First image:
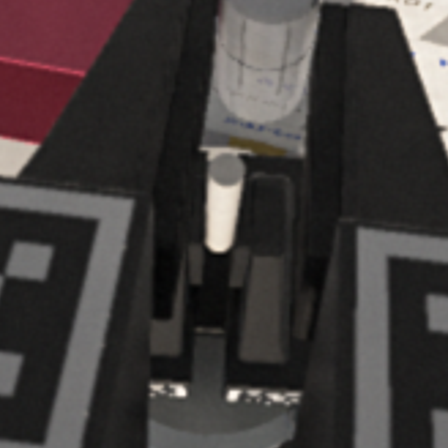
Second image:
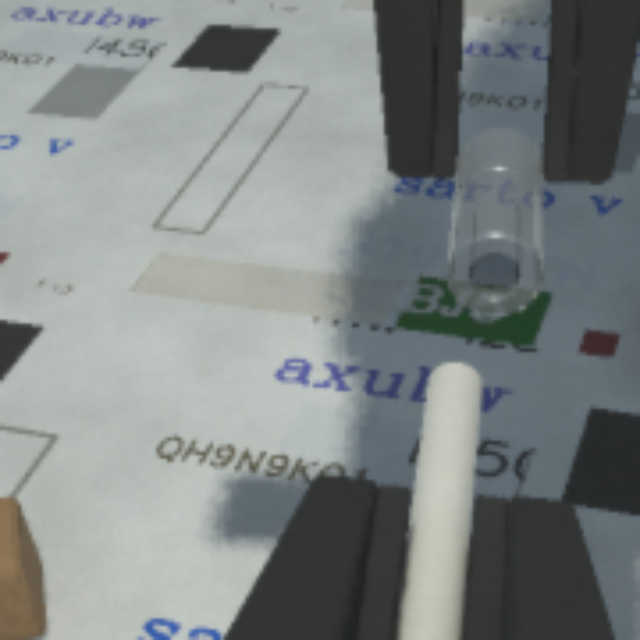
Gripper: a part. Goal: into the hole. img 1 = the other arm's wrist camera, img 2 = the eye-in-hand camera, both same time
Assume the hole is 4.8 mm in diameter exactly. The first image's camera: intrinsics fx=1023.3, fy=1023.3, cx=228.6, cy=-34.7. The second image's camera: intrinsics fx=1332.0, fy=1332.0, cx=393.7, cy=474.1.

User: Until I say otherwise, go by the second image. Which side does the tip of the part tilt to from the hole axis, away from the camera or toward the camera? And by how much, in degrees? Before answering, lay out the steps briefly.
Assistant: Tip at (455, 384)
20 mm back along its center line: (436, 553)
If it were straight, that would be at (442, 548)
The difference has a component of 5.3 px away from the camera
At about 10.55 px/mm, that's 5.3 / 10.55 = 0.5 mm
Its back end leans asin(0.5 / 20) = 1° that way, so its tip points toward the camera
So: Toward, 1°

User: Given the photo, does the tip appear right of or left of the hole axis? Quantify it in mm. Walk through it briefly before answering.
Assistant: Tip at (455, 384), hole at (494, 277)
Gap along the axis ≈ 22.0 mm
Pushed straight in, it lands at (465, 250)
Its miss has a component of 31.1 px left
Scale that way ≈ 10.53 px/mm
Offset = 31.1 / 10.53 = 3.0 mm
So: Left, 3.0 mm

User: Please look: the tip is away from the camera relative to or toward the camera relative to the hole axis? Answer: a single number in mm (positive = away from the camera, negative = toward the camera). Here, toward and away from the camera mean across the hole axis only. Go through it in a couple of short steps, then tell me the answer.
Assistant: The second image: tip at (455, 384), hole at (494, 277)
The first image: tip at (226, 169), hole at (260, 82)
Let g be the gap along the axis, d the offset away from the second image's camera, and s the offset to the right in the second image
s ≈ -2.9 mm
In the second image it looks 8.7 mm out along the axis: 0.51 g + 0.86 d + 0.02 s = 8.7
In the first image it looks 11.2 mm out along the axis: 0.39 g - 0.92 d - 0.01 s = 11.2
Solving: g = 22.0 mm, d = -2.8 mm
So: -2.8

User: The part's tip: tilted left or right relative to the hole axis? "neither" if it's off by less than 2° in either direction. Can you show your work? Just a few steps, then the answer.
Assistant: Tip at (455, 384)
20 mm back along its center line: (436, 553)
If it were straight, that would be at (442, 548)
The difference has a component of 5.8 px left
At about 14.24 px/mm, that's 5.8 / 14.24 = 0.4 mm
Its back end leans asin(0.4 / 20) = 1° that way, so its tip points right
So: neither
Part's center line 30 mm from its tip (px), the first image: (220, 228)
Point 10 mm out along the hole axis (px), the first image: (256, 117)
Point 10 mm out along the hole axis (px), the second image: (492, 334)
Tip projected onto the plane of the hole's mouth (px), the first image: (230, 103)
